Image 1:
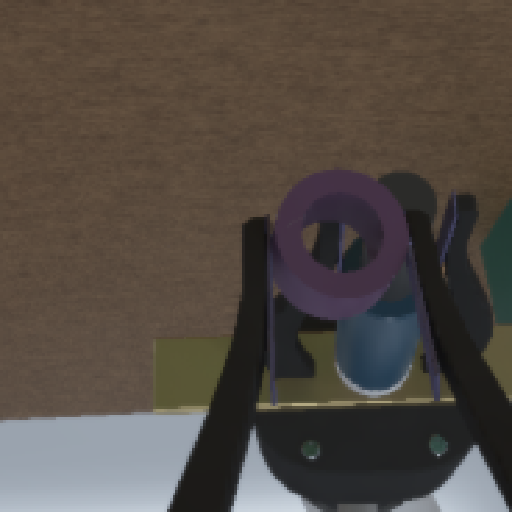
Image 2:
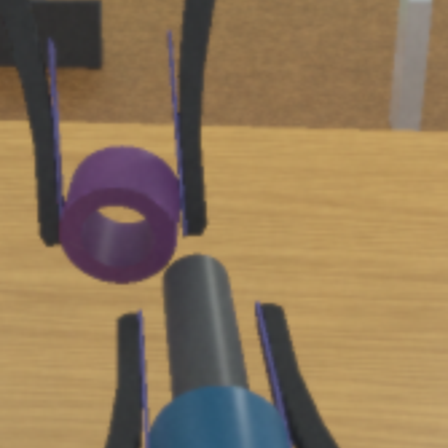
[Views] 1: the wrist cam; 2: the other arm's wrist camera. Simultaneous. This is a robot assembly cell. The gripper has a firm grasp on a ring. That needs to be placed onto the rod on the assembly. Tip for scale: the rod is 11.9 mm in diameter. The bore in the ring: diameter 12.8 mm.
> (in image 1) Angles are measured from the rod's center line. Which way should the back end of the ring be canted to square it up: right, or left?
It should be canted left.
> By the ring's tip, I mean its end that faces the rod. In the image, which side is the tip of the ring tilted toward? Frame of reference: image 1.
Left
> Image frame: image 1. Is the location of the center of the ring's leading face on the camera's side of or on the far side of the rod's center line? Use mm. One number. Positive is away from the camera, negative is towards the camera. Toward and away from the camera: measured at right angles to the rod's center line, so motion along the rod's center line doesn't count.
-12.1
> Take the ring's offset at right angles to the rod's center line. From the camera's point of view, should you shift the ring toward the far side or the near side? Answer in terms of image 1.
The far side
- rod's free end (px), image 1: (402, 202)
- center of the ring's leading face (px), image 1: (330, 257)
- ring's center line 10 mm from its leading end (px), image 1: (338, 239)
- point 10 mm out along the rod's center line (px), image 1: (406, 180)
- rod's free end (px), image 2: (195, 282)
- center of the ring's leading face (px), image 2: (117, 237)
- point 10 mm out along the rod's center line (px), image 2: (191, 251)
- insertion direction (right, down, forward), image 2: [0.02, 0.45, -0.89]
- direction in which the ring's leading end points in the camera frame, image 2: [-0.10, 0.49, -0.87]
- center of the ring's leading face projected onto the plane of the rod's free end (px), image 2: (117, 241)
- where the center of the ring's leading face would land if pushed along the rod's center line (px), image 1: (330, 260)
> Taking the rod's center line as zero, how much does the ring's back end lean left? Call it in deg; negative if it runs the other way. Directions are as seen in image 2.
-6.9
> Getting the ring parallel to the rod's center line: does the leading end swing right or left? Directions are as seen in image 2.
right
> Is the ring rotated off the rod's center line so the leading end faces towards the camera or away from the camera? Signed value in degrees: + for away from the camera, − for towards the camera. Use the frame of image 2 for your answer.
2.2
